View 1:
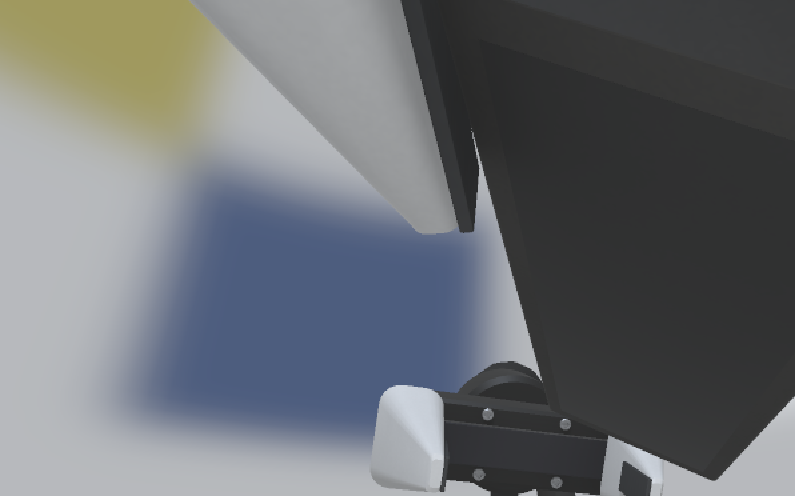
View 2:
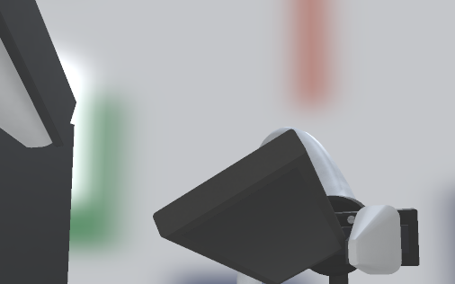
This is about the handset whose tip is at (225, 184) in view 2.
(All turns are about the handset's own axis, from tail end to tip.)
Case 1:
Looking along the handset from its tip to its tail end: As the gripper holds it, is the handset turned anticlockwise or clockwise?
anticlockwise
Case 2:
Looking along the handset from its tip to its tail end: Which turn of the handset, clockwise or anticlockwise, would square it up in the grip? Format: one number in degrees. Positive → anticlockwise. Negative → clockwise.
-28
